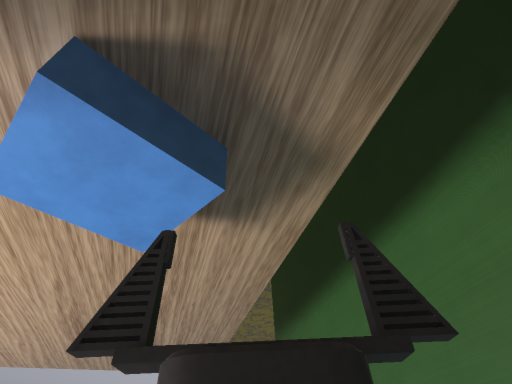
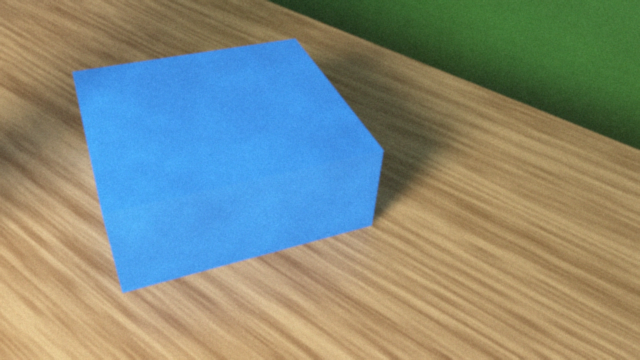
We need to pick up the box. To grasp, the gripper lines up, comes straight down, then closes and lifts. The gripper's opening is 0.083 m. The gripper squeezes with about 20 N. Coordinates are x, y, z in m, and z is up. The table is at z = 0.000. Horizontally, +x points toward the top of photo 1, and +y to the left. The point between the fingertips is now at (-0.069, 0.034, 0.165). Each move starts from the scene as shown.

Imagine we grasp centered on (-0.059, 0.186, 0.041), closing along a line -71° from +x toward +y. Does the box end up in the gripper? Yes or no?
No

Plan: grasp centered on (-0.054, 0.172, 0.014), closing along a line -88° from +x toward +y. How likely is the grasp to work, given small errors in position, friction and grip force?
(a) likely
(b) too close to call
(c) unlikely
c

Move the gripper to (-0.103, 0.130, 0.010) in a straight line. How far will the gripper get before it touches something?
About 0.122 m

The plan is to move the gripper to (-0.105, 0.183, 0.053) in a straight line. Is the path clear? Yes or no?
No

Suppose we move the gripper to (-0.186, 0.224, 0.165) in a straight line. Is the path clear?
Yes

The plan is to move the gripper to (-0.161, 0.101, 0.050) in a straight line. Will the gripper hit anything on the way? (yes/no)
yes
